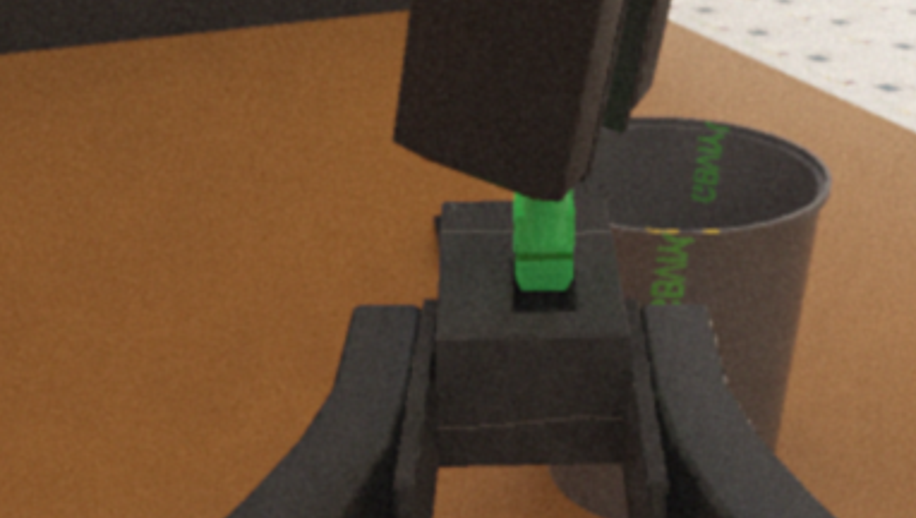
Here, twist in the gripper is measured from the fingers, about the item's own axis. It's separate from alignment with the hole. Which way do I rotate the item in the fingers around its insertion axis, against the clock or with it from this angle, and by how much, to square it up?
With the clock, 24°
